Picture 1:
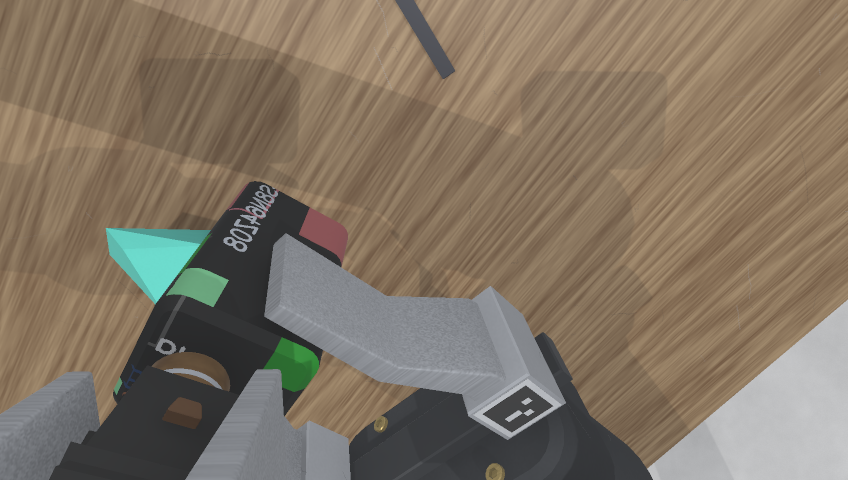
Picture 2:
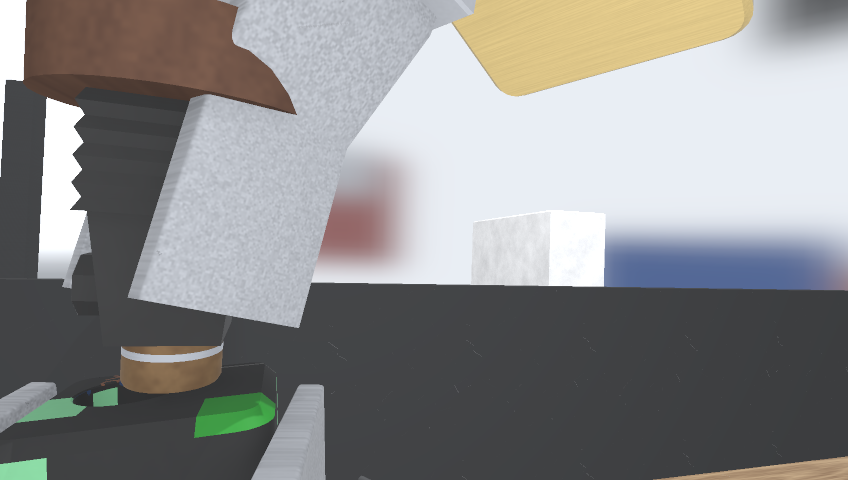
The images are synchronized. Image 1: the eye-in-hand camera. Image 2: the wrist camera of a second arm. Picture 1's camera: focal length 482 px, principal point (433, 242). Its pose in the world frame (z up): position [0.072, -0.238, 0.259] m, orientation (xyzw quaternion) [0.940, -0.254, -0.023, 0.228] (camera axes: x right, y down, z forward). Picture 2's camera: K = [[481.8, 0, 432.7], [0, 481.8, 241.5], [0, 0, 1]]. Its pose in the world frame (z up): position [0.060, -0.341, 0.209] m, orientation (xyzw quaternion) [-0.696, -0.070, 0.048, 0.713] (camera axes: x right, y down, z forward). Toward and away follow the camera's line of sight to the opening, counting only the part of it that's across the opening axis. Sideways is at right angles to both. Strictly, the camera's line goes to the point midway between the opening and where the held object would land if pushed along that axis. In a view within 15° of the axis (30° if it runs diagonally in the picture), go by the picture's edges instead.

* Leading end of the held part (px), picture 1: (190, 380)
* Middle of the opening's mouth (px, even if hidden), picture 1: (186, 396)
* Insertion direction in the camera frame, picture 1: [-0.04, -0.50, 0.87]
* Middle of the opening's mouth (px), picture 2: (131, 389)
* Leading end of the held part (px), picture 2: (172, 377)
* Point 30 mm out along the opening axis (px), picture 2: (124, 193)
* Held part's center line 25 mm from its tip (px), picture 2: (181, 220)
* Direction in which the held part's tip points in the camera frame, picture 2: [-0.08, 1.00, 0.05]
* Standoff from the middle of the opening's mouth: 1 mm
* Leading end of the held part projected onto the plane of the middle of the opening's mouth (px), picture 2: (172, 383)
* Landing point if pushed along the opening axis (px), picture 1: (192, 376)
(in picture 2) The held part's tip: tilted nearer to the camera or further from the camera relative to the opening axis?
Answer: Further
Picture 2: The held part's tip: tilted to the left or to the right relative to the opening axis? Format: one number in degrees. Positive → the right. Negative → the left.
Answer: -4.1
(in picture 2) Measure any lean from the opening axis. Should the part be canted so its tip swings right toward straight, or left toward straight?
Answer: Right
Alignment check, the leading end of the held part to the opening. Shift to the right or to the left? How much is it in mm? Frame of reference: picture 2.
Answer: 6 mm left
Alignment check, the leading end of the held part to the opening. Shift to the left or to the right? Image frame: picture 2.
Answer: Left
